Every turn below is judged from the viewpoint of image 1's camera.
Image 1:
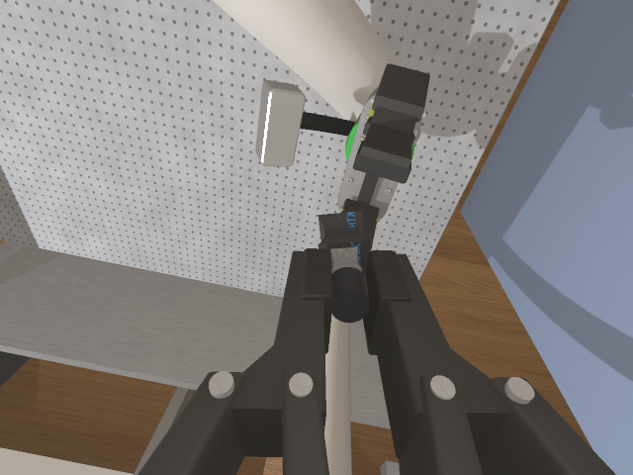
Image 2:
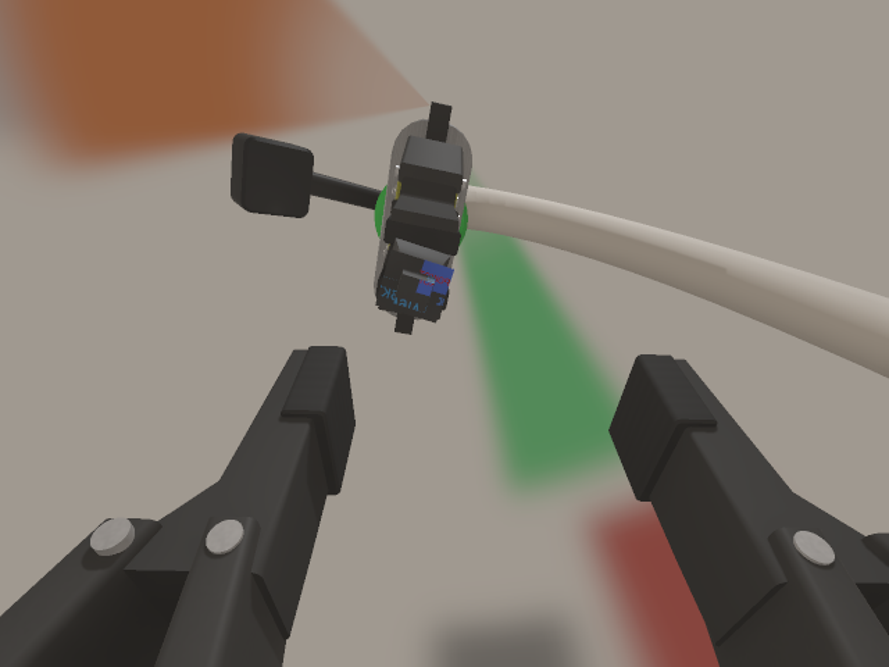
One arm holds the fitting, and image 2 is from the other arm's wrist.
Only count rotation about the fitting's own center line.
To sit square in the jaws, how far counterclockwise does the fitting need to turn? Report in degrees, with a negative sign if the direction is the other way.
-7
